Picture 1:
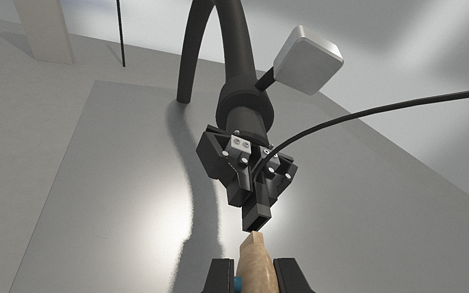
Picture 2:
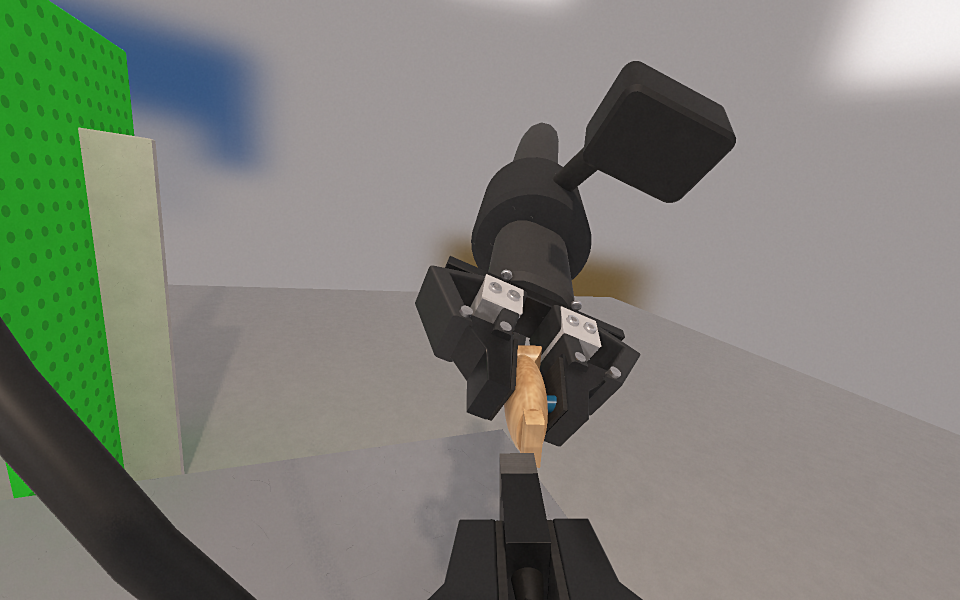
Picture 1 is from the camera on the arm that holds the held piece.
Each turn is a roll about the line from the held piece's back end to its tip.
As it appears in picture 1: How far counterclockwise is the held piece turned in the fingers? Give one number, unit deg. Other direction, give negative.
-22
